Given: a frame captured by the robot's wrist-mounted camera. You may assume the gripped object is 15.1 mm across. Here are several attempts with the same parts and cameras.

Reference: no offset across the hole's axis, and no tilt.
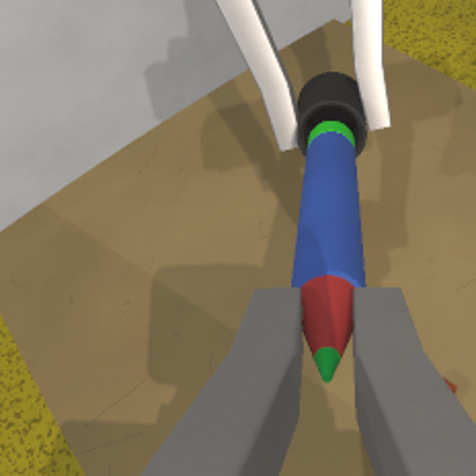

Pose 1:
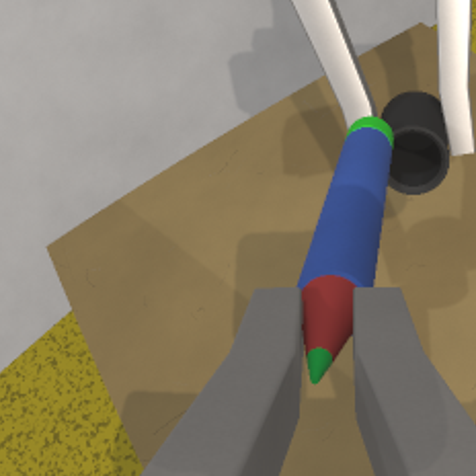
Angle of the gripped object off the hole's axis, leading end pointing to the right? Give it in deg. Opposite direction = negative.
0
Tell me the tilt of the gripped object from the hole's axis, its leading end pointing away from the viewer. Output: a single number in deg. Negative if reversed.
0
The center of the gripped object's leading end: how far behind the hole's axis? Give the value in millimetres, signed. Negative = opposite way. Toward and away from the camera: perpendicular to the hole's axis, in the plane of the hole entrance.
-6.2

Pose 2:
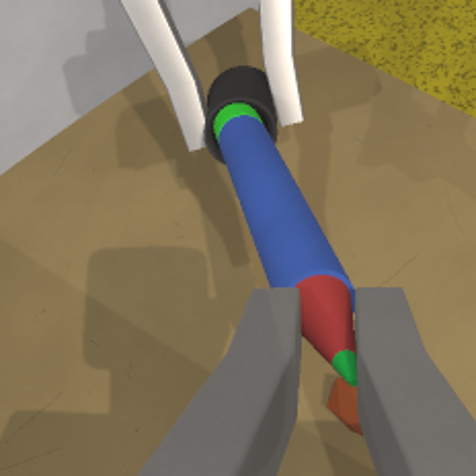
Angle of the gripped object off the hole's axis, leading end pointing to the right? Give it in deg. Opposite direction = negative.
-9
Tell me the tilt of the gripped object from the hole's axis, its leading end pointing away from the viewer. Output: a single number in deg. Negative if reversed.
-1
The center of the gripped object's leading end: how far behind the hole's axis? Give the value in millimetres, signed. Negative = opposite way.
-2.9
